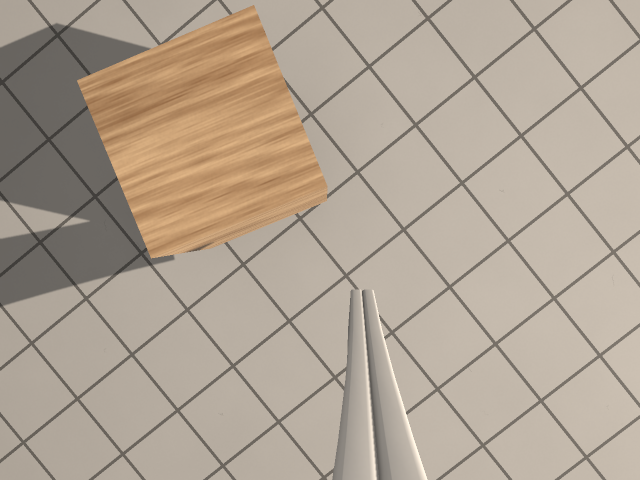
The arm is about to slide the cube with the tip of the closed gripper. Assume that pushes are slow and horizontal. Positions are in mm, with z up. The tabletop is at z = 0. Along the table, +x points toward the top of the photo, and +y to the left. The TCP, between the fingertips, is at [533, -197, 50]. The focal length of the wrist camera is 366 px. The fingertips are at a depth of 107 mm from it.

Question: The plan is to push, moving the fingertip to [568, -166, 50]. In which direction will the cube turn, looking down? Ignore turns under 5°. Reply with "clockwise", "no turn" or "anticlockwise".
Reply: no turn

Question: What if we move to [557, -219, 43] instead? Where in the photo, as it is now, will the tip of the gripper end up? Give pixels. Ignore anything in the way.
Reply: [430, 223]

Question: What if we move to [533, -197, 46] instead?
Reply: [358, 304]
